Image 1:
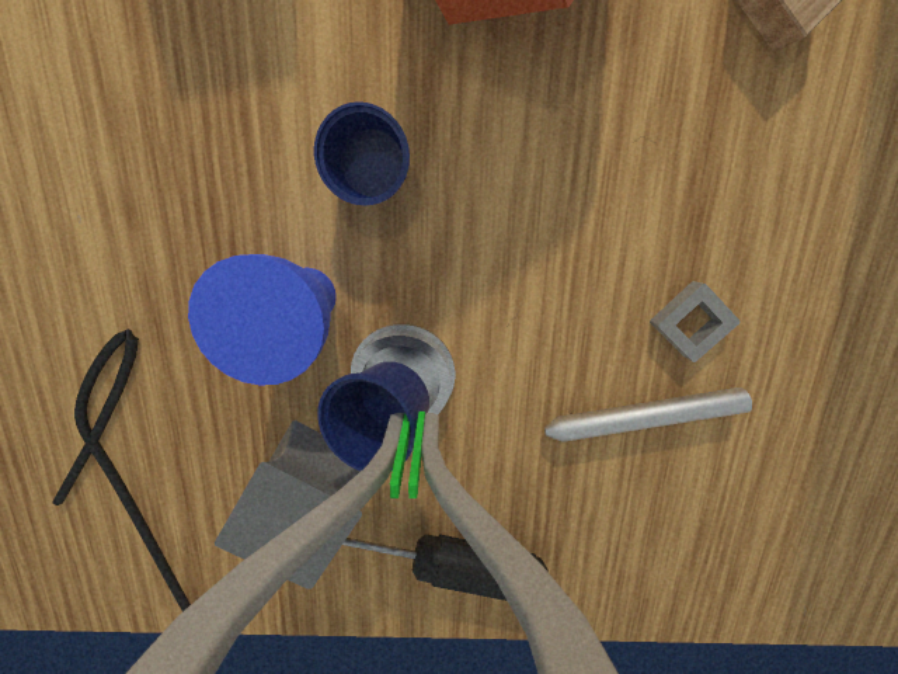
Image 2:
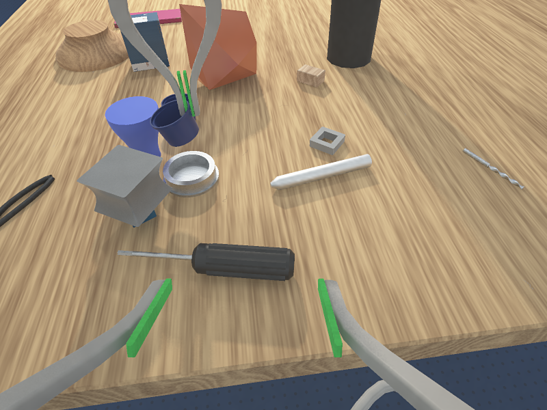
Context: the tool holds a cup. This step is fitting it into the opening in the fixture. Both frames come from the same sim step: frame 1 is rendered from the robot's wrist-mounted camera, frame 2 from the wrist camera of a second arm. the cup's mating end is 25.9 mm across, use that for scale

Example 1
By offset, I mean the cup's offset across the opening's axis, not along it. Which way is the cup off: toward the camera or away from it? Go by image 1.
Toward the camera, 6.7 mm.
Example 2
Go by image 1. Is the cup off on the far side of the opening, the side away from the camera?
No
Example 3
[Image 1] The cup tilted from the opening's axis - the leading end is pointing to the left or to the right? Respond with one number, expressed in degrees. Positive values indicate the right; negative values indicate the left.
16
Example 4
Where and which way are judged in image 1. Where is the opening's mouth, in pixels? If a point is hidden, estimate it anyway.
(400, 383)
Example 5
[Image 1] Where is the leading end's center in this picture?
(394, 397)
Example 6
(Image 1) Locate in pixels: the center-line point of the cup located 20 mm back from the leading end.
(365, 424)
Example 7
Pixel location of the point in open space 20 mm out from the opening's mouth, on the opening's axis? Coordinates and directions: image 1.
(394, 405)
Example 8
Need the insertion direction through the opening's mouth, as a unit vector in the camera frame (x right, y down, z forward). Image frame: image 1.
[0.00, -0.27, 0.96]
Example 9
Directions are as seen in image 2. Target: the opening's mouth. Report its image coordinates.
(188, 167)
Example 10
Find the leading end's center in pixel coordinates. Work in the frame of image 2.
(183, 134)
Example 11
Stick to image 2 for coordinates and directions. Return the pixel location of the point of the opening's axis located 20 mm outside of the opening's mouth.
(183, 147)
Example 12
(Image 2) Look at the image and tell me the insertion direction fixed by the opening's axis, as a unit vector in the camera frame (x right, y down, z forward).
[0.02, 0.68, 0.74]
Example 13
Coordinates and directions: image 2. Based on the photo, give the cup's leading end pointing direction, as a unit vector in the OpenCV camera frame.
[0.31, 0.61, 0.73]
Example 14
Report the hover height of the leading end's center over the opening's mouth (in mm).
26.9 mm
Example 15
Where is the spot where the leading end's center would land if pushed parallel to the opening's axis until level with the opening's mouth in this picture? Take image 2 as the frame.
(190, 161)
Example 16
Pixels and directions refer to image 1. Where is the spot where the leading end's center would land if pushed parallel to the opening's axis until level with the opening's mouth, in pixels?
(402, 368)
